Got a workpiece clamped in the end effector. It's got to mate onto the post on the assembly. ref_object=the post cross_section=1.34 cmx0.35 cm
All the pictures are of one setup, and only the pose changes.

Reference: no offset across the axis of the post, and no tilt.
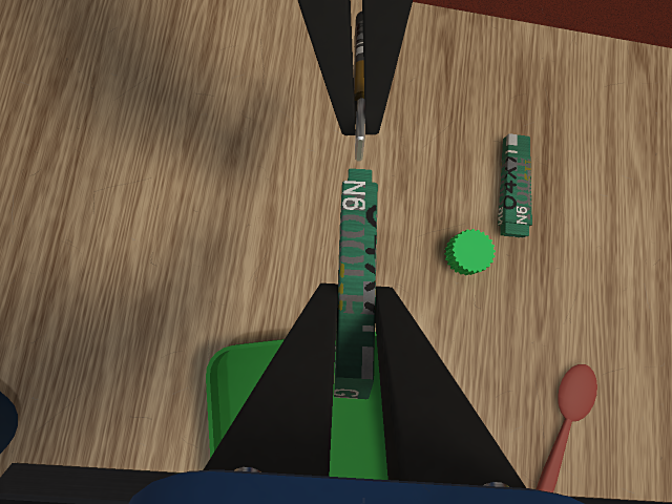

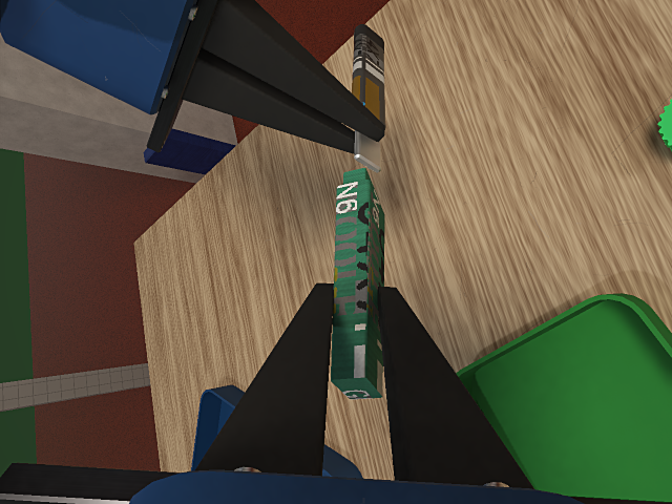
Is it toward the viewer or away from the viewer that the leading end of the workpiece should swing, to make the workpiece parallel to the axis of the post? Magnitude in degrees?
0.0°
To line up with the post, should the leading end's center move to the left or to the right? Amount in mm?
2.1 mm right
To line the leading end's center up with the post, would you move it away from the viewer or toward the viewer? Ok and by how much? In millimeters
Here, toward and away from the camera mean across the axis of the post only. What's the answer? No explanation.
1.8 mm away
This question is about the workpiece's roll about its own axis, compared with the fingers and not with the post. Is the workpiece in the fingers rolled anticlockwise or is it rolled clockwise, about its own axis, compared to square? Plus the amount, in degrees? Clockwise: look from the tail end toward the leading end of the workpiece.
21.9° anticlockwise
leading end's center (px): [361, 186]
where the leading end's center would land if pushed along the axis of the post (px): [362, 161]

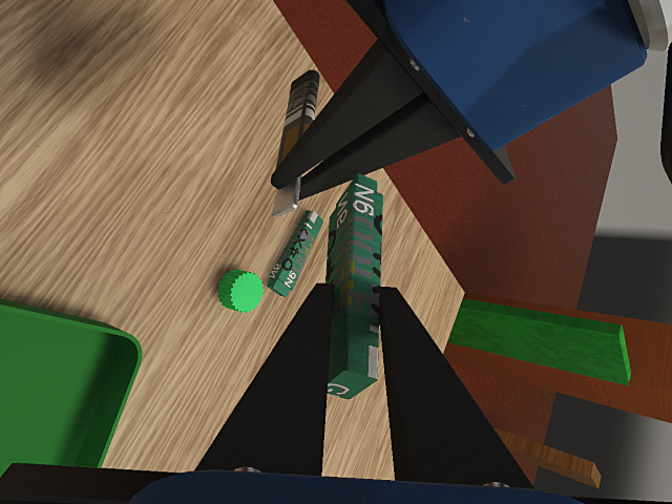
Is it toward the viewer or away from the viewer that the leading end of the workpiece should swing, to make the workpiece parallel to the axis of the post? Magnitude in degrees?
3.4° toward
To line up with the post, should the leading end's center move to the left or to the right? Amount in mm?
28.3 mm left
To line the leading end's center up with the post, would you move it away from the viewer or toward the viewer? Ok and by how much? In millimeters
19.0 mm away
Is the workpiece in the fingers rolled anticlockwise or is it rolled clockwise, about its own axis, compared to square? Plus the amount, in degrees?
24.1° clockwise
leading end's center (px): [356, 192]
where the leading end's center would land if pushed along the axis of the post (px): [356, 188]
